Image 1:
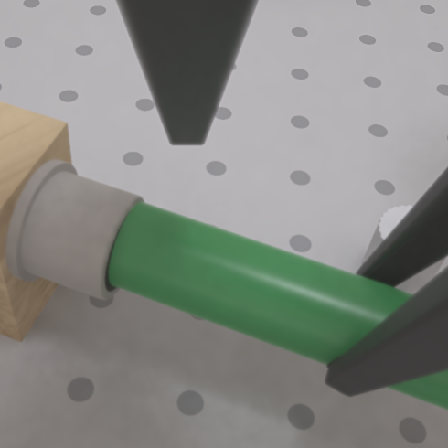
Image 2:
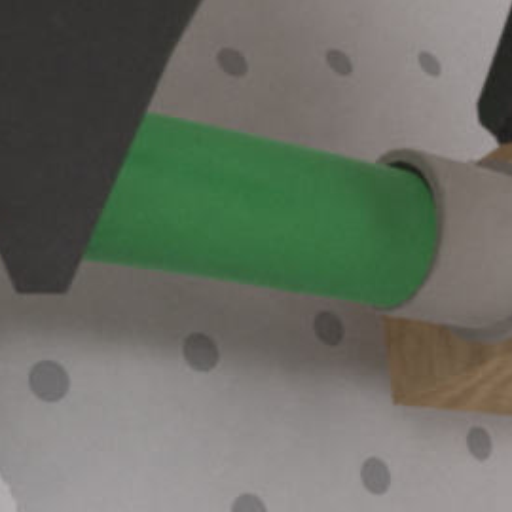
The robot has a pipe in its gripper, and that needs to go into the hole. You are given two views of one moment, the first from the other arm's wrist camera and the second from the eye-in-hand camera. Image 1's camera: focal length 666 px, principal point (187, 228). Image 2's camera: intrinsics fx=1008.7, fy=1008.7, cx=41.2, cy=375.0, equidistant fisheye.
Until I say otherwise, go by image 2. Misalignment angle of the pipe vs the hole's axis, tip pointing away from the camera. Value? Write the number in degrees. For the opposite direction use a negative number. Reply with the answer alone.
0
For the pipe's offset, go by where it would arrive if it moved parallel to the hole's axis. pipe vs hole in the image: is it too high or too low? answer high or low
low
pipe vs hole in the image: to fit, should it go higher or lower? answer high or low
high
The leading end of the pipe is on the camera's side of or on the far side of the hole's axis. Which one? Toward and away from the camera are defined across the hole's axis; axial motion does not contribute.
Camera's side
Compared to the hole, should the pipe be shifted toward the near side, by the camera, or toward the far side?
Toward the far side, 0.9 mm.
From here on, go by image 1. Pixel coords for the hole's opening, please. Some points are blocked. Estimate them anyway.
(124, 248)
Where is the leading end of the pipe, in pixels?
(128, 243)
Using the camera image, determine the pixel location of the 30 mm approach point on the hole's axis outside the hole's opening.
(253, 293)
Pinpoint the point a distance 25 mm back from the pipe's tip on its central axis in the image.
(233, 281)
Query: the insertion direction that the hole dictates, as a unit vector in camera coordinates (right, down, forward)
[-0.93, -0.31, 0.19]
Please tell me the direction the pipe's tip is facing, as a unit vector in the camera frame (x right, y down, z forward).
[-0.93, -0.32, 0.20]
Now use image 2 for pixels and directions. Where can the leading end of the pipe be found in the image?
(391, 238)
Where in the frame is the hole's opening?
(390, 230)
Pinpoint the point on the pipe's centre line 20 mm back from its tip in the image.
(274, 214)
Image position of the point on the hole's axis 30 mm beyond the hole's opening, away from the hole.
(208, 194)
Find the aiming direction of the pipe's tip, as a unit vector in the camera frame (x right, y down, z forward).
[0.95, 0.09, 0.31]
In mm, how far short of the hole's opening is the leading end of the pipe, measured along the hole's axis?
0.2 mm
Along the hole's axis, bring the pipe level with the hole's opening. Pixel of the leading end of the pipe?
(393, 238)
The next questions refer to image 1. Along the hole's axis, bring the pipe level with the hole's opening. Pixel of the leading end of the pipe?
(127, 243)
